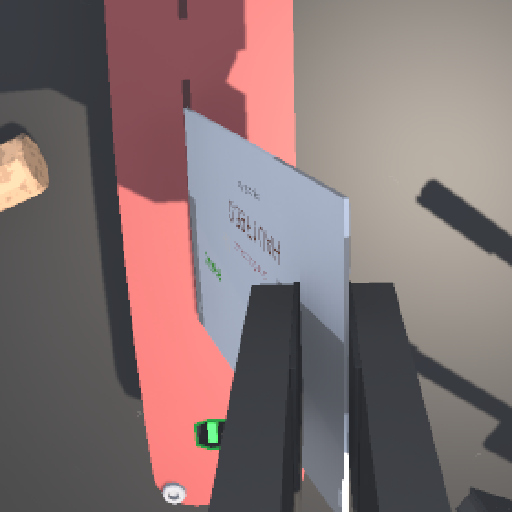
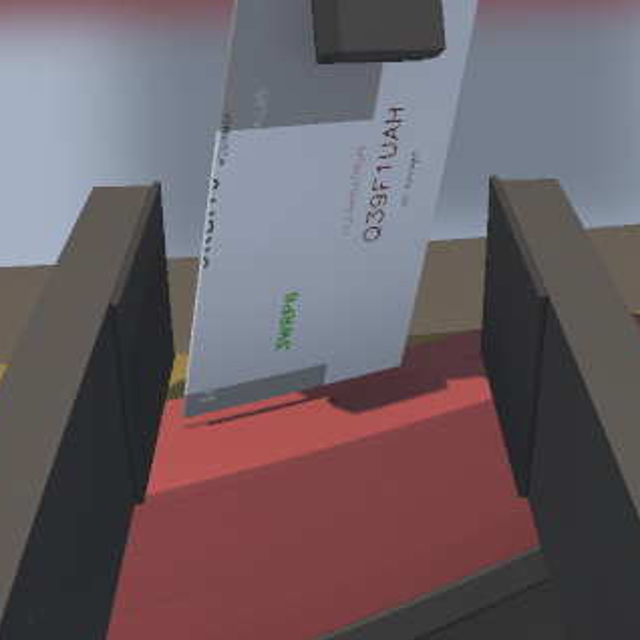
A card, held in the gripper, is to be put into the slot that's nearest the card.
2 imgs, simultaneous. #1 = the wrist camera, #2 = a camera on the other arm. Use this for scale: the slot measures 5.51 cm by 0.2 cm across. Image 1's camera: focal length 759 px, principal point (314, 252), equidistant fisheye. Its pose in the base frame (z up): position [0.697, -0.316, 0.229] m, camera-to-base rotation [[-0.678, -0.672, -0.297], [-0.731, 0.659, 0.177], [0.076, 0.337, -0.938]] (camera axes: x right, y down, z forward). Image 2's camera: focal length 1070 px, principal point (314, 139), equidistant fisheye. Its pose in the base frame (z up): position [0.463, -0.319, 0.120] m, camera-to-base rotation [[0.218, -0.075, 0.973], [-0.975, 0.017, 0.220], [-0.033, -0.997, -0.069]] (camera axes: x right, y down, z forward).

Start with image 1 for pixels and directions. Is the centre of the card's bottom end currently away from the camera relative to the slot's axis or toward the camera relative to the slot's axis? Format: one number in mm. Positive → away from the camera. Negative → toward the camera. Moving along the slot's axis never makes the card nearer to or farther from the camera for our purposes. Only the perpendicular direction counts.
5
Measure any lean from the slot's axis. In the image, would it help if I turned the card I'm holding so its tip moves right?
Yes
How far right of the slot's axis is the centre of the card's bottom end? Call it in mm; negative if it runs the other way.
2
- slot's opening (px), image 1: (192, 192)
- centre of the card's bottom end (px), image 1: (192, 217)
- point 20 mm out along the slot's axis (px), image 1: (185, 216)
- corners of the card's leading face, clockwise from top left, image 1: (183, 113), (187, 113), (201, 313), (197, 314)
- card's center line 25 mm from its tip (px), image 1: (222, 249)
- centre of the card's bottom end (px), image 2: (298, 390)
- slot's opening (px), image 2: (321, 396)
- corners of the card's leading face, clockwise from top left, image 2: (187, 415), (392, 365), (395, 367), (190, 417)
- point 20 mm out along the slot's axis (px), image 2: (317, 304)
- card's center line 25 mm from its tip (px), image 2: (316, 285)
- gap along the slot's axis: 3 mm
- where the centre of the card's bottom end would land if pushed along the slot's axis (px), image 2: (298, 402)
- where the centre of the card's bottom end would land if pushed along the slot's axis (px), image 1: (193, 214)
